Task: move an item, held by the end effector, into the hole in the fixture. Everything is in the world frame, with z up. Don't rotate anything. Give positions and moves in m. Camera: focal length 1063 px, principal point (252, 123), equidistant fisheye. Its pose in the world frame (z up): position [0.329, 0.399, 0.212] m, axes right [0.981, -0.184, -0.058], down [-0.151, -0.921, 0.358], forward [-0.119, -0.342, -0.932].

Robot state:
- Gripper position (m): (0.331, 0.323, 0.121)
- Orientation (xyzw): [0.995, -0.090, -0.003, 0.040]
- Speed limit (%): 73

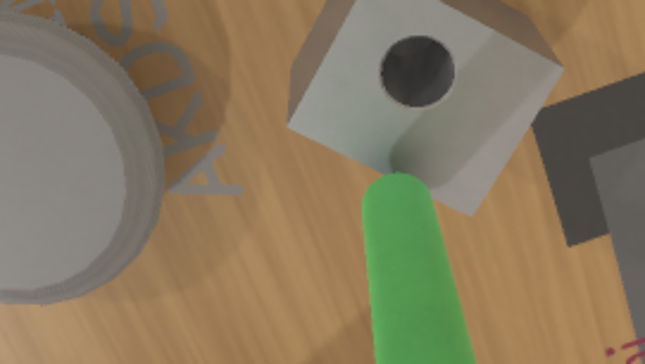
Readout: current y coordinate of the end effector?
0.323 m
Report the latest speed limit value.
73%
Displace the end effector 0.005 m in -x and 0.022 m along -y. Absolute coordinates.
(0.326, 0.301, 0.121)
